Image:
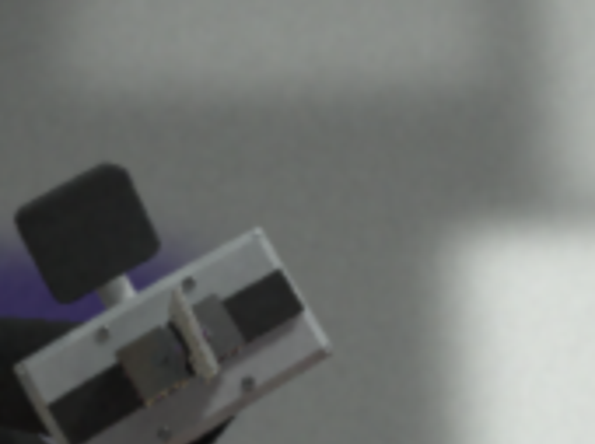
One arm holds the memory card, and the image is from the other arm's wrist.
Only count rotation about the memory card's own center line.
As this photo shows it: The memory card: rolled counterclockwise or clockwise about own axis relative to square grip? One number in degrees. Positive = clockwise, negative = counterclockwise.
4.7
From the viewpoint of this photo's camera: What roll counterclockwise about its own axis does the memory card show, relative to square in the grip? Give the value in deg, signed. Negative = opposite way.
-4.7
